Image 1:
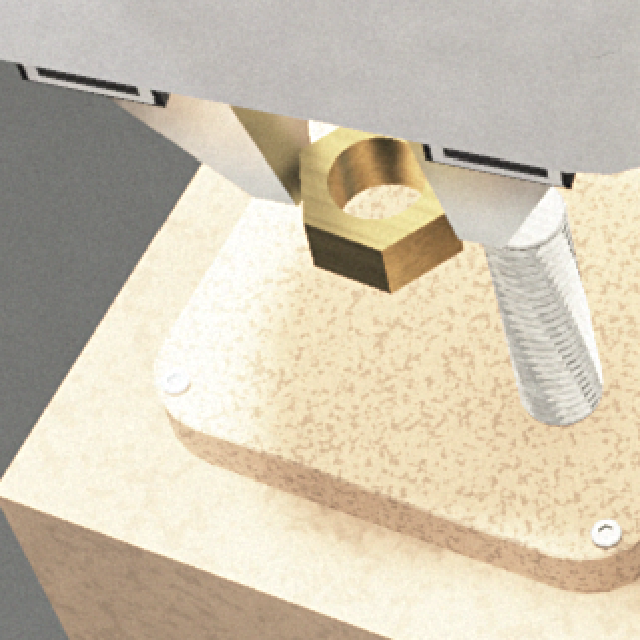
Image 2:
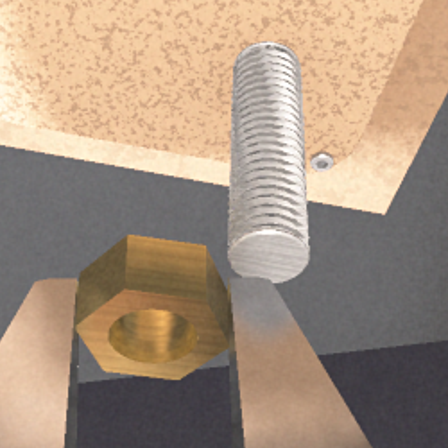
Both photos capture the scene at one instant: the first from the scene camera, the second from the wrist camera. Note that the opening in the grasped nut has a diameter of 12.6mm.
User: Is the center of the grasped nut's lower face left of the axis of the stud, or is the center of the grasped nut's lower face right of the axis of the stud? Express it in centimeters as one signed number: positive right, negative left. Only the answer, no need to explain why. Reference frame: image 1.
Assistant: -1.70

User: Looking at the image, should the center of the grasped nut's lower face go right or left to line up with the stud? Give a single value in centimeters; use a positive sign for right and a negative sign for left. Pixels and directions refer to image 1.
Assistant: 1.70

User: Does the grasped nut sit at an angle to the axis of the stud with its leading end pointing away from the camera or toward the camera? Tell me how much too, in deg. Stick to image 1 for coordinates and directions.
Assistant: 1° away
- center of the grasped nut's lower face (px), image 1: (387, 224)
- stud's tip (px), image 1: (520, 211)
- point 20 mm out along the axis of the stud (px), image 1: (499, 118)
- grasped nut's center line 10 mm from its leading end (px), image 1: (377, 178)
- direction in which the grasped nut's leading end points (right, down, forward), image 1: [0.01, 0.52, 0.85]
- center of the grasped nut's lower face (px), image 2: (154, 281)
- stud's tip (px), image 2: (268, 259)
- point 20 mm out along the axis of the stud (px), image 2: (269, 375)
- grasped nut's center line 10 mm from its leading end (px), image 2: (152, 336)
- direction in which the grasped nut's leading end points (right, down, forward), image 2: [0.01, -0.73, 0.68]
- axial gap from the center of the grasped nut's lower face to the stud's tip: 0.06 cm
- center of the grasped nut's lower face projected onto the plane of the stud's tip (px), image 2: (155, 278)
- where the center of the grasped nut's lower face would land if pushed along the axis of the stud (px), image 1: (388, 226)
